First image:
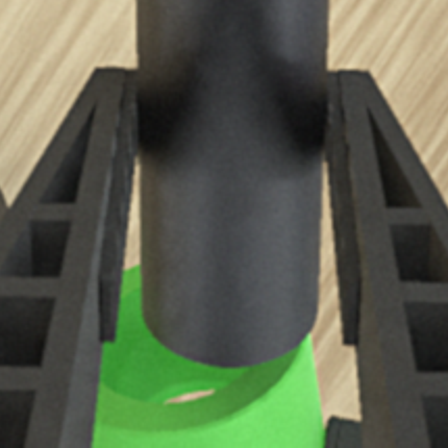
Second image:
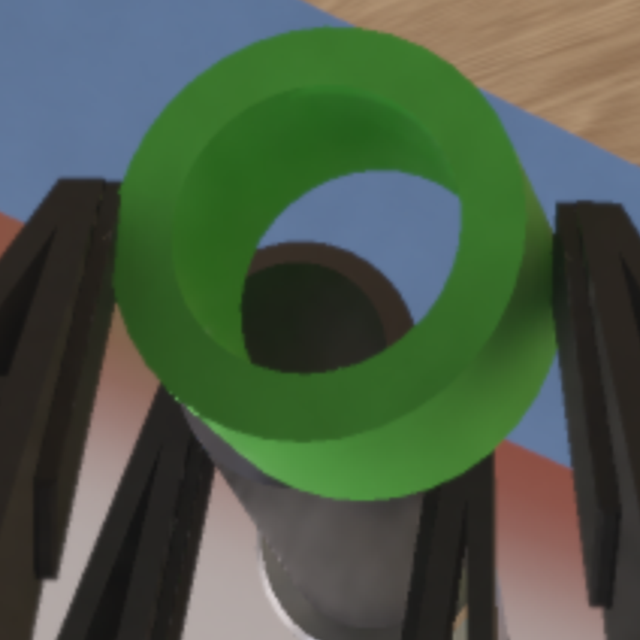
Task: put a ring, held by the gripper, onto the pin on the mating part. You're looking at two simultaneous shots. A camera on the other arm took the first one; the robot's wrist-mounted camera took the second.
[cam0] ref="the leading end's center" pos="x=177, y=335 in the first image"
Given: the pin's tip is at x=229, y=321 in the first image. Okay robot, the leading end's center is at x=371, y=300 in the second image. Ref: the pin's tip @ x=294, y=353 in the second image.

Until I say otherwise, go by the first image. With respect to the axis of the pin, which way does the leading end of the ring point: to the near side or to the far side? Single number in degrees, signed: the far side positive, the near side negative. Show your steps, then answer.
Leading end at x=177, y=335
10 mm back along its center line: x=194, y=418
If it were straight, that would be at x=178, y=419
The difference has a component of 0.4 px to the near side
At about 7.85 px/mm, that's 0.4 / 7.85 = 0.1 mm
Its tail end leans asin(0.1 / 10) = 1° that way, so its leading end points to the far side
Answer: +1
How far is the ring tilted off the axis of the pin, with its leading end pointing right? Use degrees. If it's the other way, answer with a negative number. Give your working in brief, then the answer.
Leading end at x=177, y=335
10 mm back along its center line: x=194, y=418
If it were straight, that would be at x=178, y=419
The difference has a component of 15.5 px right
At about 10.54 px/mm, that's 15.5 / 10.54 = 1.5 mm
Its tail end leans asin(1.5 / 10) = 9° that way, so its leading end points left
Answer: -9
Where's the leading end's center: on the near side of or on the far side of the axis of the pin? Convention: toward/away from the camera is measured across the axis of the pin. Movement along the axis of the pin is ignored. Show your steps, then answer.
The first image: leading end at x=177, y=335, pin at x=229, y=321
The second image: leading end at x=371, y=300, pin at x=294, y=353
Let g be the gap along the axis, d the offset away from the first image's camera, and s the offset to the right in the first image
s ≈ -4.7 mm
In the first image it looks 1.3 mm out along the axis: 0.76 g - 0.65 d - 0.01 s = 1.3
In the second image it looks 1.0 mm out along the axis: 0.27 g + 0.79 d + 0.56 s = 1.0
Solving: g = 4.3 mm, d = 3.1 mm
Answer: Far side
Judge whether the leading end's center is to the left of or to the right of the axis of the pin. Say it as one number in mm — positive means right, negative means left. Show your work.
Leading end at x=177, y=335, pin at x=229, y=321
Gap along the axis ≈ 4.2 mm
Pushed straight on, it lands at x=177, y=298
Its miss has a component of 52.1 px left
Scale that way ≈ 11.07 px/mm
Offset = 52.1 / 11.07 = 4.7 mm
Answer: -4.7
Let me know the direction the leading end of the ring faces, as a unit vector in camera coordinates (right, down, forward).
[-0.14, -0.92, -0.37]
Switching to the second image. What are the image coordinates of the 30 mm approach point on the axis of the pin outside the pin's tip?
x=230, y=204
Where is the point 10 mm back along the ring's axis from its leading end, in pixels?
x=332, y=250
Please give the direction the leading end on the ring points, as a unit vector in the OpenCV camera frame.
[0.24, 0.48, 0.84]
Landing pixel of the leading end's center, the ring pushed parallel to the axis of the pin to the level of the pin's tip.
x=376, y=319
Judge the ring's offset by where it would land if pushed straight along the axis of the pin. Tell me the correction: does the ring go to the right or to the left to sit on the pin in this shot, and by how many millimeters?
To the left, 5.6 millimeters
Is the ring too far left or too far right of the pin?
right
